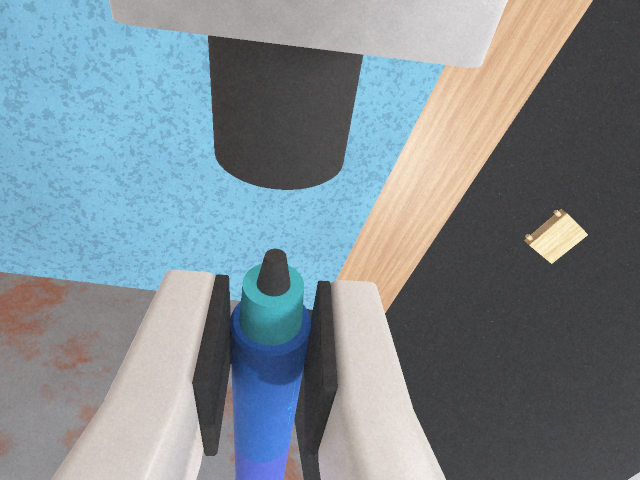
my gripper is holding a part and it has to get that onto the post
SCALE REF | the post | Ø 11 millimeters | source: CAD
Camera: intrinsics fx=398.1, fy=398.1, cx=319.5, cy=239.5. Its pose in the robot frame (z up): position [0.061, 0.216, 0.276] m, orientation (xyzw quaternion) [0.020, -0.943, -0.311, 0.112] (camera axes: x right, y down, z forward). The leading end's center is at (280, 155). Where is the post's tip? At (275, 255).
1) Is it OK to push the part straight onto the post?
Yes. It's lined up and straight, so push it straight on.
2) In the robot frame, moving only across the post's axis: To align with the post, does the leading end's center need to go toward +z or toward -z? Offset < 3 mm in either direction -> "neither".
neither
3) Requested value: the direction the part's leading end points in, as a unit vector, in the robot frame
[0.00, 1.00, -0.09]
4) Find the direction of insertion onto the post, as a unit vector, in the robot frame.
[0.00, 1.00, -0.09]
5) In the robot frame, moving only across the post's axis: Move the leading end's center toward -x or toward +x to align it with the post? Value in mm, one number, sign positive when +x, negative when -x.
-0.3
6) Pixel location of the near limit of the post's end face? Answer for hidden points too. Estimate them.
(275, 263)
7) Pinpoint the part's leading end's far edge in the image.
(282, 126)
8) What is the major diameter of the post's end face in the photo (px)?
22 px
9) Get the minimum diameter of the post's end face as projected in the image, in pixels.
15 px
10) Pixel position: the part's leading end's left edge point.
(215, 149)
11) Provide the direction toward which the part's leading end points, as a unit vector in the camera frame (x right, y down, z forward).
[-0.12, 0.75, 0.65]
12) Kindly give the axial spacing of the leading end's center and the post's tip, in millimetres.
17.2 mm
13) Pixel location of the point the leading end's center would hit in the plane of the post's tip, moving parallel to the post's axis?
(273, 255)
